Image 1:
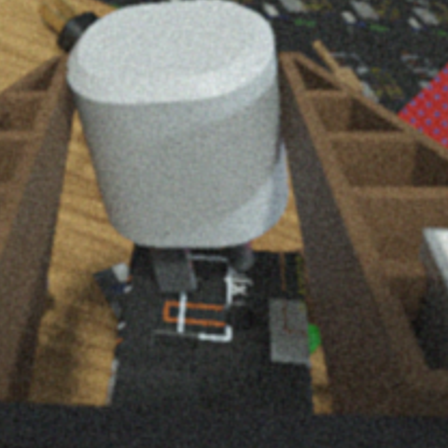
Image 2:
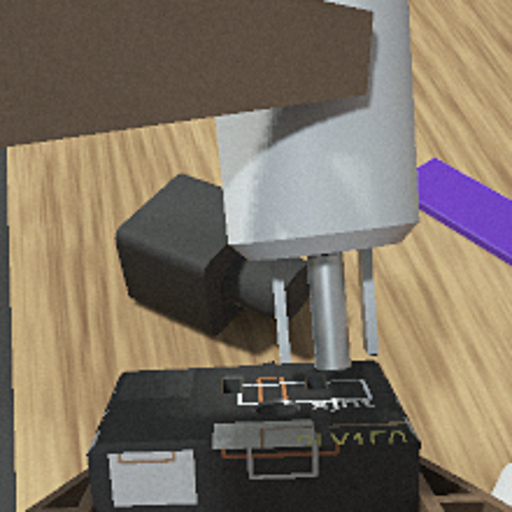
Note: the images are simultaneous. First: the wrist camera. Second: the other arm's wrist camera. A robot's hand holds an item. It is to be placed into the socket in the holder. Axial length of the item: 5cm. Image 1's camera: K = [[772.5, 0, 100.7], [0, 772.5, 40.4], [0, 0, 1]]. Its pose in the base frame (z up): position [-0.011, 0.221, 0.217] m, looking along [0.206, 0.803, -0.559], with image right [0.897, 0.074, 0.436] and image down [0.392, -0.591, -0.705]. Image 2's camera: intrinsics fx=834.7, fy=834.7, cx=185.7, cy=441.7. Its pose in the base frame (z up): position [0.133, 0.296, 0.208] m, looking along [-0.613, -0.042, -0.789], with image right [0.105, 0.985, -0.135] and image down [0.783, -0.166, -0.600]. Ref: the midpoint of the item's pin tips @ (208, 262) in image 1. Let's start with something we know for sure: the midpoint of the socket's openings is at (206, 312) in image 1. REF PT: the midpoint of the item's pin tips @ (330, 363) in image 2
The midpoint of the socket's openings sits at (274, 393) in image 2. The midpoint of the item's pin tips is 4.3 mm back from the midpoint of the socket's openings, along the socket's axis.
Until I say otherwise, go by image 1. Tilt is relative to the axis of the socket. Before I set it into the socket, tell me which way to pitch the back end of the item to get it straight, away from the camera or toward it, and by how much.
Away from the camera by 3.3°
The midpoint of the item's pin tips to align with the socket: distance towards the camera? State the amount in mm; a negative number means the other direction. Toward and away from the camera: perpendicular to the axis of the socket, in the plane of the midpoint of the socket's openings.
+8.1
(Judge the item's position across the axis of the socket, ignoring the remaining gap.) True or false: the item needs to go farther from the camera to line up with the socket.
False
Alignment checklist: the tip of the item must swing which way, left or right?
left
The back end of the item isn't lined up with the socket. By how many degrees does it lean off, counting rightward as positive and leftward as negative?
-7.9°
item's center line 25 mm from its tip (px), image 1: (189, 162)
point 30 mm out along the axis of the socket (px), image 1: (207, 184)
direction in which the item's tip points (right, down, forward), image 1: [0.20, 0.83, 0.52]
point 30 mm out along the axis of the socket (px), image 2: (269, 180)
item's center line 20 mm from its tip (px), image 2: (319, 220)
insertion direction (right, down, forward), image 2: [0.07, 0.92, 0.38]
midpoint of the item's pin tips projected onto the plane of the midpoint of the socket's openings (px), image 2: (330, 391)
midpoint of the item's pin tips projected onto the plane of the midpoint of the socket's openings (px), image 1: (208, 278)
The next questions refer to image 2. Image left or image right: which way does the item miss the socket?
Image right
